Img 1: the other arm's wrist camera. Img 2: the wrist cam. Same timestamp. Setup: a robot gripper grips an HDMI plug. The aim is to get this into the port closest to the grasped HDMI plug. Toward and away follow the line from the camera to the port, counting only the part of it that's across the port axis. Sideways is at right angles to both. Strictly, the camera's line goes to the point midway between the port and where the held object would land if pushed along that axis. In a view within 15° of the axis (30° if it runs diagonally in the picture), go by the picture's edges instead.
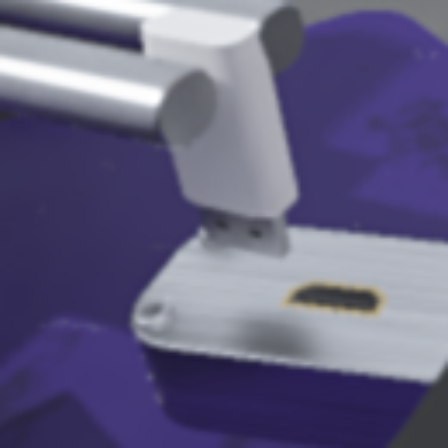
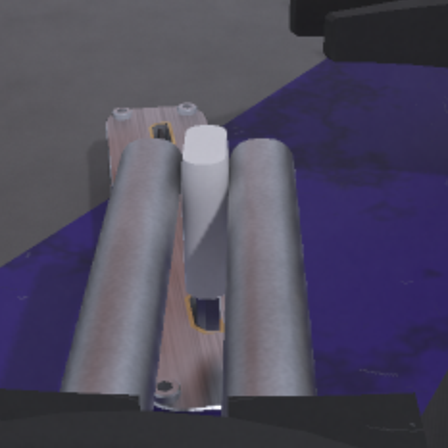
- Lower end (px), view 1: [253, 243]
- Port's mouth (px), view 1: [336, 297]
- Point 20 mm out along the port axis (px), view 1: [314, 194]
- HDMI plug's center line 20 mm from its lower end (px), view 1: [225, 134]
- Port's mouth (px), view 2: [203, 310]
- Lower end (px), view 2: [209, 311]
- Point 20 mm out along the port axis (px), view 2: [201, 232]
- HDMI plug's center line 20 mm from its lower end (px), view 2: [207, 226]
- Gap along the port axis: 8.9 mm
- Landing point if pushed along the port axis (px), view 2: [210, 345]
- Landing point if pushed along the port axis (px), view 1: [264, 287]
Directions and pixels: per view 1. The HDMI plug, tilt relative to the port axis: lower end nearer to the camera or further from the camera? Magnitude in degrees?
0°
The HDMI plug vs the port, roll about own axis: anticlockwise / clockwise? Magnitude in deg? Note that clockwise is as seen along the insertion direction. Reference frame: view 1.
Clockwise, 10°
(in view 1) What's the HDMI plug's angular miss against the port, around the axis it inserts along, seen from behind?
10 degrees clockwise
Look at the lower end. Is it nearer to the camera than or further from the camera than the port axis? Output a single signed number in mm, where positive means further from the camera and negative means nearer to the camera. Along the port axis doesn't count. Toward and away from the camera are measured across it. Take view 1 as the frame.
6.9
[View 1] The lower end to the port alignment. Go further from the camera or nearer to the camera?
Nearer
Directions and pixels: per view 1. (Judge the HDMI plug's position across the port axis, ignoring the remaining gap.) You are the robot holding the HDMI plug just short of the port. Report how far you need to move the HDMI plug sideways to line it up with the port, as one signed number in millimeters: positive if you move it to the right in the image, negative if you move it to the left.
+10.4 mm
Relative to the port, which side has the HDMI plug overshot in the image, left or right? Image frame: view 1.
Left
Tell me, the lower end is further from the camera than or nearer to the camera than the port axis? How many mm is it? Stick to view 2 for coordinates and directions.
Nearer, 12.4 mm
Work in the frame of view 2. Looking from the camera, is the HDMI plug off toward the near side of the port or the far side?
Near side
